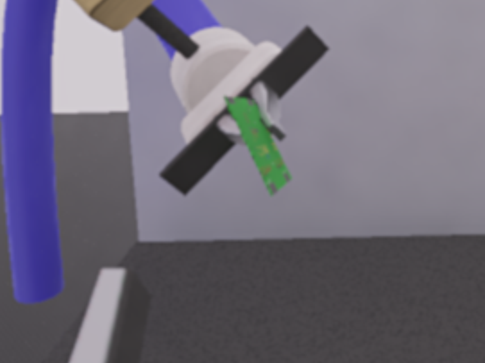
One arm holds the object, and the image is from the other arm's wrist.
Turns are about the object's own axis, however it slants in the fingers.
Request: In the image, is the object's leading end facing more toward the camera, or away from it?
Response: toward
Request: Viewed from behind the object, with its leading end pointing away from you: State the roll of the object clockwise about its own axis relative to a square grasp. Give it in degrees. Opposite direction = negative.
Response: -19
